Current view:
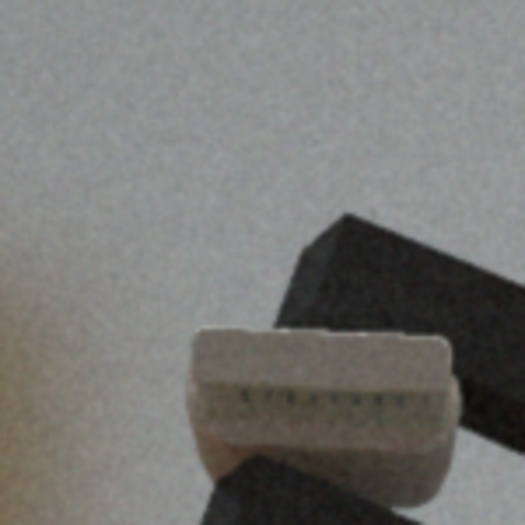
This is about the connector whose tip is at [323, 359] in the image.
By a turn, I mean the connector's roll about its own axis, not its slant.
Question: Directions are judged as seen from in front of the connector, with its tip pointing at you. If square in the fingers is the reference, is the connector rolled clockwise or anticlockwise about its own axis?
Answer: Anticlockwise
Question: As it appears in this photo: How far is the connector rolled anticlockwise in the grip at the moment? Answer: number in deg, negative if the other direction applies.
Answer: 19.2
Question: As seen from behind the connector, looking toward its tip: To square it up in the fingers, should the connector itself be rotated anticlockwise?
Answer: Yes
